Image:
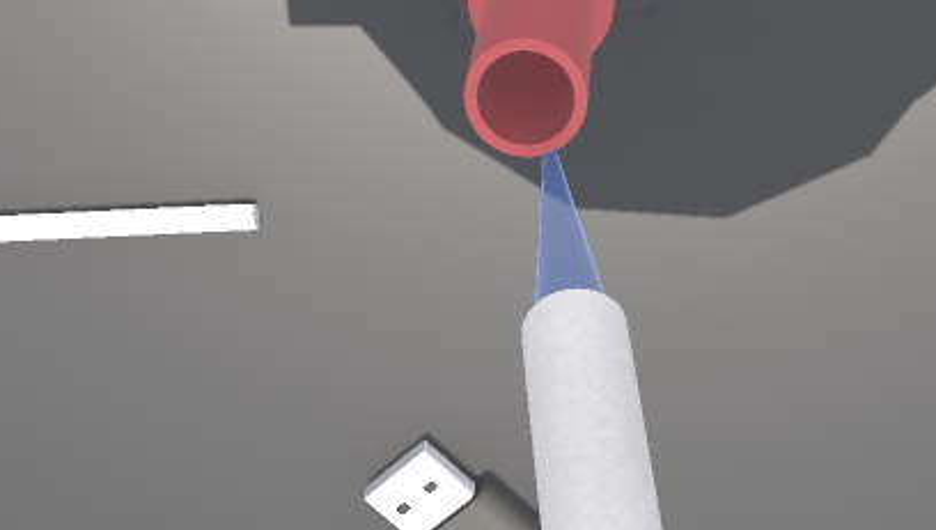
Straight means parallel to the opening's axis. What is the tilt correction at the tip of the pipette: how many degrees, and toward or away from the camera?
9° away from the camera

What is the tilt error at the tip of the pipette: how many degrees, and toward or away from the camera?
9° toward the camera

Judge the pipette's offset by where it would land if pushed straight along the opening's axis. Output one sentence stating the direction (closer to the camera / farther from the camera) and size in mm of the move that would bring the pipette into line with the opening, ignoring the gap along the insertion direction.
Move it 5.2 mm closer to the camera.

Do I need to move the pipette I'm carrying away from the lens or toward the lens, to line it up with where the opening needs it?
I need to move it toward the lens.

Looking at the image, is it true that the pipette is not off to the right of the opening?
No

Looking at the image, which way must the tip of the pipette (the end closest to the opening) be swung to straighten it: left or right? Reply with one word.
right
